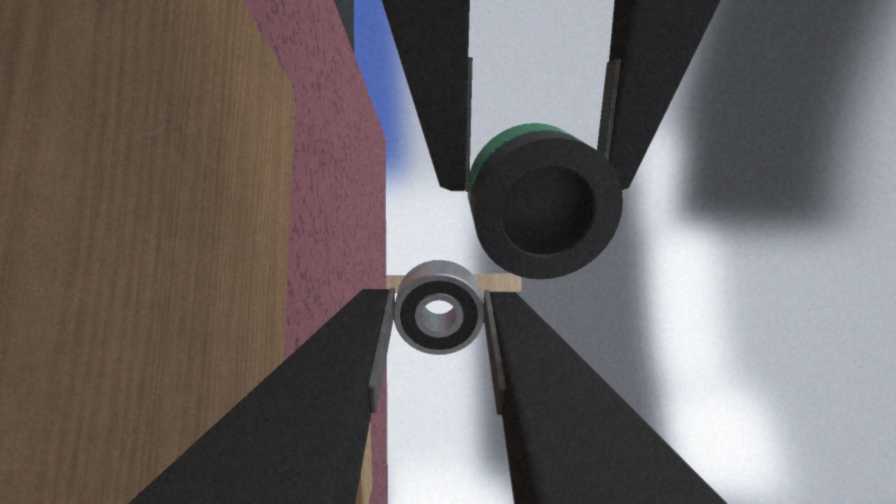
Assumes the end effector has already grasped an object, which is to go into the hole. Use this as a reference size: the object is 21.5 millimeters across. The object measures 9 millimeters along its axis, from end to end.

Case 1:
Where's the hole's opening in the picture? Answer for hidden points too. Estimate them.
(548, 213)
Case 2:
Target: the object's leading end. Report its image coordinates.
(439, 299)
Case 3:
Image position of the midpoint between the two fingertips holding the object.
(439, 299)
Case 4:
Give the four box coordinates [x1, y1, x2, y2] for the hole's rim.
[502, 168, 594, 255]
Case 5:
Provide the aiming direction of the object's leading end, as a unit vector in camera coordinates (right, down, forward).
[-0.01, -0.34, 0.94]
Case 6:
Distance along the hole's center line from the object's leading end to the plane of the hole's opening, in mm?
2.0 mm
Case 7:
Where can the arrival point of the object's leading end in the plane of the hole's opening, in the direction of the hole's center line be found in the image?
(439, 295)
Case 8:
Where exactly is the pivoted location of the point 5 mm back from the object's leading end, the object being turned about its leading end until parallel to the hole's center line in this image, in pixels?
(439, 309)
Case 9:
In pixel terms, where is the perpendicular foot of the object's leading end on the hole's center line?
(550, 216)
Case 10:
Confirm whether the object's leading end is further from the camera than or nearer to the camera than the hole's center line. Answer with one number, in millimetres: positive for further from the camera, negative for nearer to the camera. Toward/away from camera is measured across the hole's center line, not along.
+13.4
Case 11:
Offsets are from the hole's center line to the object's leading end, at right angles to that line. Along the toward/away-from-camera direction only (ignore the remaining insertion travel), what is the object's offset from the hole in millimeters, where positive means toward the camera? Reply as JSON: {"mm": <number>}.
{"mm": -13.4}
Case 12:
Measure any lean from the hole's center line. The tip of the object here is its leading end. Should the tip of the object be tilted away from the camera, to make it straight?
No
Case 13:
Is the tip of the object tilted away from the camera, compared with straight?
Yes
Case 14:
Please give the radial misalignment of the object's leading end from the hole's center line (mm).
34.2 mm
